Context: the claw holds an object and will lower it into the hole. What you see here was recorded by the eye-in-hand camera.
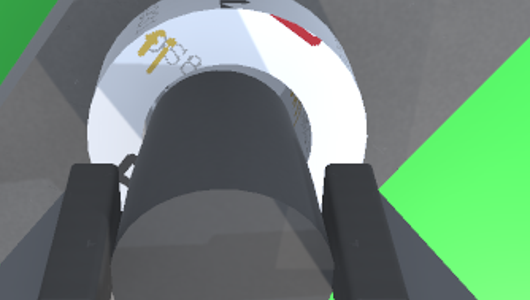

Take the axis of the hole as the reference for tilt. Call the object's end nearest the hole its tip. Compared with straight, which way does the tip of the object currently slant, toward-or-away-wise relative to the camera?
Toward the camera

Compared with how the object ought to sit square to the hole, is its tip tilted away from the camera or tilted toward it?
Toward it

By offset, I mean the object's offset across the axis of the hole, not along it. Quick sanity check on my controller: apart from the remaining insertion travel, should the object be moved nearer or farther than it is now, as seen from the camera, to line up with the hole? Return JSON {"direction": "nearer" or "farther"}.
{"direction": "farther"}

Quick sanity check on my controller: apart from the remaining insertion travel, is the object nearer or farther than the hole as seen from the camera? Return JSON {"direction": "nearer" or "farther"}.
{"direction": "nearer"}

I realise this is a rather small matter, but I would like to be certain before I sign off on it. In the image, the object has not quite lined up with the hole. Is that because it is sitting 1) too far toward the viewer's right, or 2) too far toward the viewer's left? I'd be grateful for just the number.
2
